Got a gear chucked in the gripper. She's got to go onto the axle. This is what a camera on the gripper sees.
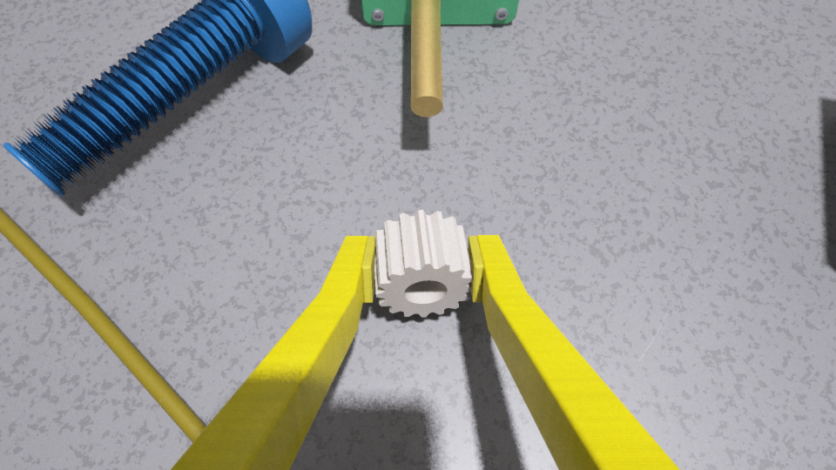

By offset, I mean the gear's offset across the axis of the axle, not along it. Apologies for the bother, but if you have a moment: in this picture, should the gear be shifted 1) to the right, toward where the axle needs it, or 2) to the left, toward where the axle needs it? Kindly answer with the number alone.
1
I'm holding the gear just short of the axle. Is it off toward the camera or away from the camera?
It's off away from the camera.
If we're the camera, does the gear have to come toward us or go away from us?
toward us
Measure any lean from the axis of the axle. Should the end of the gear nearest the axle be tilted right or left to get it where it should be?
right
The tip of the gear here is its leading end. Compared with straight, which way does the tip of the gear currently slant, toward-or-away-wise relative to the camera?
Away from the camera
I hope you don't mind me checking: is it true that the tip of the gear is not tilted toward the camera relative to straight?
Yes
